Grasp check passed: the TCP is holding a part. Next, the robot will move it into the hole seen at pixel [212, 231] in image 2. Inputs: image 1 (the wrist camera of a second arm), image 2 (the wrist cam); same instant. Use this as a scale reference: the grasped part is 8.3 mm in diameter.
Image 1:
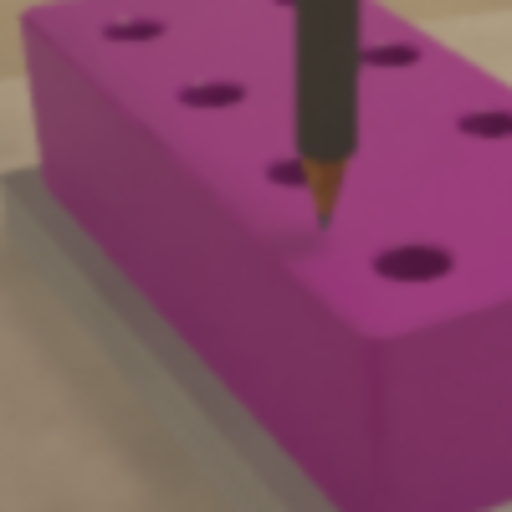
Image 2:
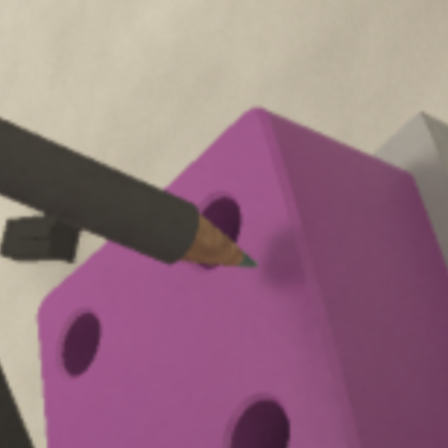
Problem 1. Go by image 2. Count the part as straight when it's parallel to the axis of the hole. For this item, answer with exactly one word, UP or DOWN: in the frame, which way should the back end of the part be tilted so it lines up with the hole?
DOWN
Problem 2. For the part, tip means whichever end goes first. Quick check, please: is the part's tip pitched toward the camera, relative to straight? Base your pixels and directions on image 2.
Yes
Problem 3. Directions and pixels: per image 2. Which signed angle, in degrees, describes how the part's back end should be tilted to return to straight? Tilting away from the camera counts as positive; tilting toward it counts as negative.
-5°
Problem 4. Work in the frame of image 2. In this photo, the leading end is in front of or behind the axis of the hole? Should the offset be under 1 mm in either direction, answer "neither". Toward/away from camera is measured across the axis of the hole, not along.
In front
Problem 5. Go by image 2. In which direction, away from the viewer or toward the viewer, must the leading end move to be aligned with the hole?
Away
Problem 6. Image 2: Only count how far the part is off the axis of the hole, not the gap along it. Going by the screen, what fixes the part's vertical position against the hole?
Bring it higher
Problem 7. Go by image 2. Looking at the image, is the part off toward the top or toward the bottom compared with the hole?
It's off toward the bottom of the image.
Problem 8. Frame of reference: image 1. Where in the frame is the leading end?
(324, 229)
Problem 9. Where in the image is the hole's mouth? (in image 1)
(413, 259)
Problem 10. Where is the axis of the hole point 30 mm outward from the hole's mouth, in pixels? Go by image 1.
(408, 51)
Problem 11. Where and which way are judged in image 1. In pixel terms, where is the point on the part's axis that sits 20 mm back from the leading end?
(326, 100)
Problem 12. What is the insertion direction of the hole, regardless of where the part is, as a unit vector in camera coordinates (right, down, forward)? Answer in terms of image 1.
[-0.02, 0.86, 0.51]
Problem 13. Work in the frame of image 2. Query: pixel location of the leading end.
(255, 265)
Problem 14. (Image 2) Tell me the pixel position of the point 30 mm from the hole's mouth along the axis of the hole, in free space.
(37, 170)
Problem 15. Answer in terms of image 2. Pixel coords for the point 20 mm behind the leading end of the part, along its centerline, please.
(134, 214)
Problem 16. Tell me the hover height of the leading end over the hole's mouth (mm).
1.6 mm
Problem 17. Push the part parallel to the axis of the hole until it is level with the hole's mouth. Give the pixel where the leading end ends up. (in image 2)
(263, 268)
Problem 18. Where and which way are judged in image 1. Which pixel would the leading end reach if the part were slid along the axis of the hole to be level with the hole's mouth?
(324, 239)
